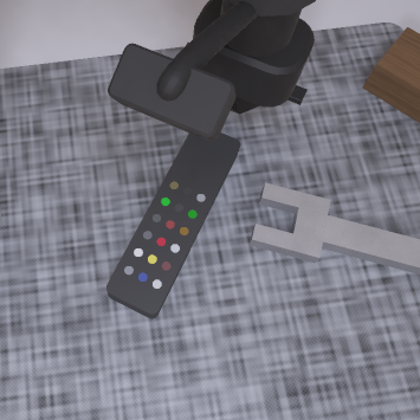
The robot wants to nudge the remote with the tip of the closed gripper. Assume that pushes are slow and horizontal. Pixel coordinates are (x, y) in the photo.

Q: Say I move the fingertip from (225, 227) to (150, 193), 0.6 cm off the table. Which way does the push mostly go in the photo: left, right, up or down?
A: left

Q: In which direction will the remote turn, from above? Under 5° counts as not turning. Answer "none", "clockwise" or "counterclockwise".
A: counterclockwise
